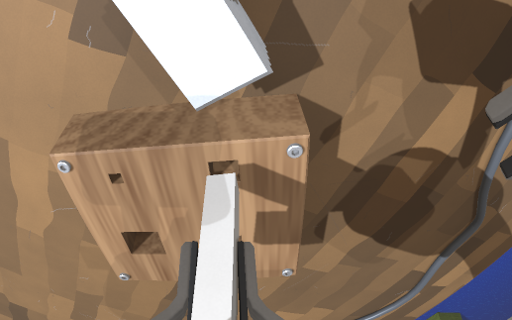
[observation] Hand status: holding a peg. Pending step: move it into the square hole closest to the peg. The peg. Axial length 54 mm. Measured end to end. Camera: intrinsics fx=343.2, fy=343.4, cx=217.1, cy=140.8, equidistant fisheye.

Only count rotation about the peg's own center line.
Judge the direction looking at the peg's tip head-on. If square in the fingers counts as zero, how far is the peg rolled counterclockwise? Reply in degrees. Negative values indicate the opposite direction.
-11

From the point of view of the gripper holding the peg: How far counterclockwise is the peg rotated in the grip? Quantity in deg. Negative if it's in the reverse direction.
11
